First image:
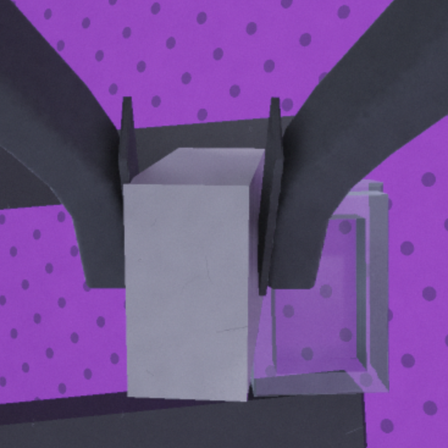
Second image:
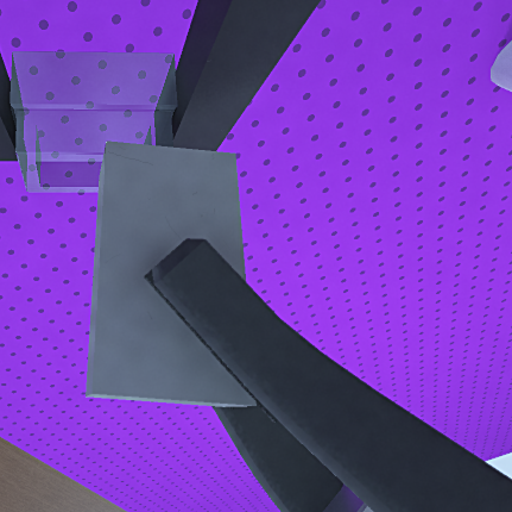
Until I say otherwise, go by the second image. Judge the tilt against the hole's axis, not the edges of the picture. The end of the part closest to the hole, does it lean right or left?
It leans right.

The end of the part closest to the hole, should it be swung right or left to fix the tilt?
It should be swung left.

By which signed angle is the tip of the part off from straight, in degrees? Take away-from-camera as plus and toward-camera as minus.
+7°

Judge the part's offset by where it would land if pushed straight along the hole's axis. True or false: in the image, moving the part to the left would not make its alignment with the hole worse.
True

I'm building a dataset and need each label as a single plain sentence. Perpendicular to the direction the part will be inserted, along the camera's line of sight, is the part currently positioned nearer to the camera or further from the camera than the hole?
It is positioned nearer to the camera.

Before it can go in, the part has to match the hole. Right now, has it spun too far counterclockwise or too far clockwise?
clockwise

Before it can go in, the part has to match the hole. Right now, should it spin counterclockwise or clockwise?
counterclockwise

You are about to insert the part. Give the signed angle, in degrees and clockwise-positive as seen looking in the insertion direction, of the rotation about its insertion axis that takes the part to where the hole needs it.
-2°
